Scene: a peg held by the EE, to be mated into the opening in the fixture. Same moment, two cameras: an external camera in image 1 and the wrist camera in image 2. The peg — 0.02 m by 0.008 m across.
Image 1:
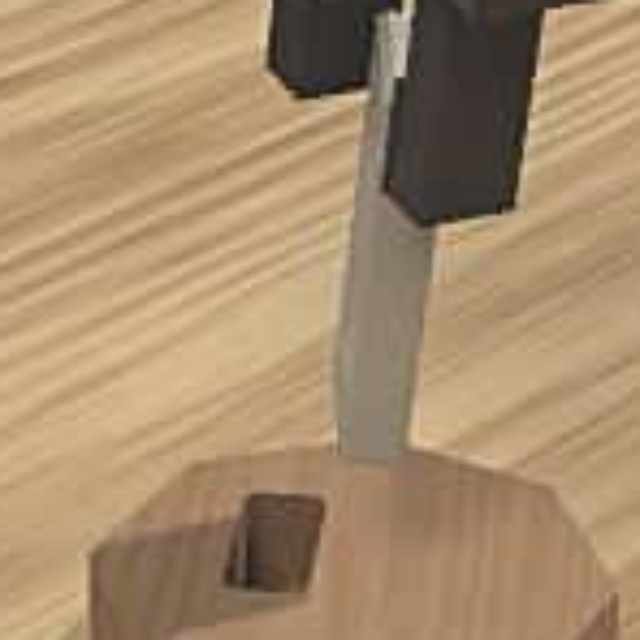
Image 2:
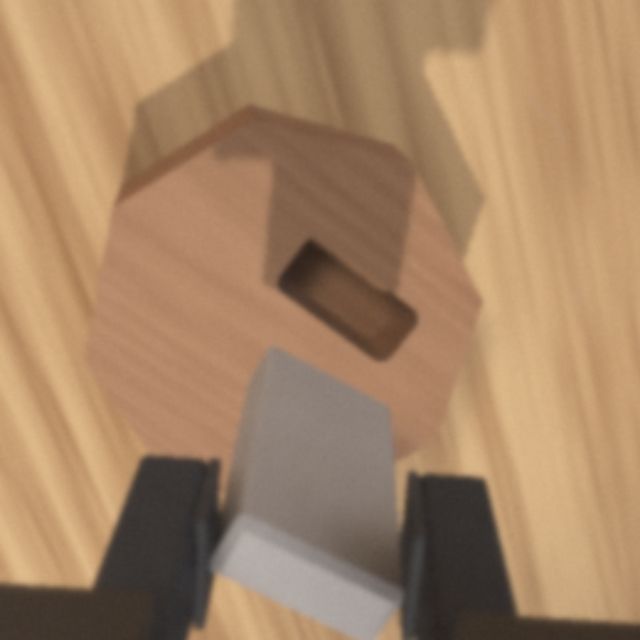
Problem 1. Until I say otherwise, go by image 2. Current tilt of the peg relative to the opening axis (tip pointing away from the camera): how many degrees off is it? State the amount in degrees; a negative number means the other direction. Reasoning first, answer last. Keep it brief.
Tip at (319, 395)
50 mm back along its center line: (307, 581)
If it were straight, that would be at (362, 564)
The difference has a component of 0.9 px away from the camera
At about 8.19 px/mm, that's 0.9 / 8.19 = 0.1 mm
Its back end leans asin(0.1 / 50) = 0° that way
=> 0
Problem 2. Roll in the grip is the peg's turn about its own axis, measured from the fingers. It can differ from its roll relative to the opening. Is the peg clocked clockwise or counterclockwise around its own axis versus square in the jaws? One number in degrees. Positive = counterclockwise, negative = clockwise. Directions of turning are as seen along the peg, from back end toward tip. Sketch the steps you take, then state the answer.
Across its tip, its midline runs from (265, 366) to (372, 423)
Square in the fingers, that would run from (258, 391) to (380, 399)
So it's rolled about 26° clockwise
=> -26
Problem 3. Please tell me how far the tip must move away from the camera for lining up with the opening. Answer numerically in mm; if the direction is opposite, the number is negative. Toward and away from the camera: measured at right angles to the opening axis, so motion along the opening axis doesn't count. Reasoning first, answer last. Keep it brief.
Image 2: tip at (319, 395), opening at (349, 301)
Image 1: tip at (367, 421), opening at (275, 541)
Let g be the gap along the axis, d the offset away from image 2's camera, and s the offset to the right in image 2
s ≈ -8.7 mm
In image 2 it looks 10.7 mm out along the axis: 0.3 g + 0.95 d + 0.08 s = 10.7
In image 1 it looks 14.4 mm out along the axis: 0.85 g + 0.39 d + 0.35 s = 14.4
Solving: g = 17.6 mm, d = 6.4 mm
=> -6.4
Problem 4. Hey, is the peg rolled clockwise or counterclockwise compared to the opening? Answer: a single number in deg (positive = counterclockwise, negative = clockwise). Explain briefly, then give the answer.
Across its tip, its midline runs from (265, 366) to (372, 423)
Matched to the opening, that would run from (270, 359) to (367, 430)
So it's rolled about 9° counterclockwise
=> 9
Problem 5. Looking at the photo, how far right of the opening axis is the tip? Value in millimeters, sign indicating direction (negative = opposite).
-8.7
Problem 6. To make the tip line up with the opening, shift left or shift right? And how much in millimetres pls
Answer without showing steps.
8.7 mm right
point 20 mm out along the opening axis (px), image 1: (276, 398)
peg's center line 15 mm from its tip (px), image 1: (381, 316)
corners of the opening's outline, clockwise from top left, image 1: (245, 490), (329, 496), (307, 595), (220, 588)
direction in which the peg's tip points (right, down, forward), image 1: [-0.10, 0.88, 0.46]
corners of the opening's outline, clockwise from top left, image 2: (312, 231), (424, 316), (383, 367), (271, 286)
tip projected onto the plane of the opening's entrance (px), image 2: (309, 356)
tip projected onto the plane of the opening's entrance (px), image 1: (365, 546)
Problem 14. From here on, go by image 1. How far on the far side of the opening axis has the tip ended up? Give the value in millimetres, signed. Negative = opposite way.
-0.7
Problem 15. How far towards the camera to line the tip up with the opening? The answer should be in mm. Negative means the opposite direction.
-0.7
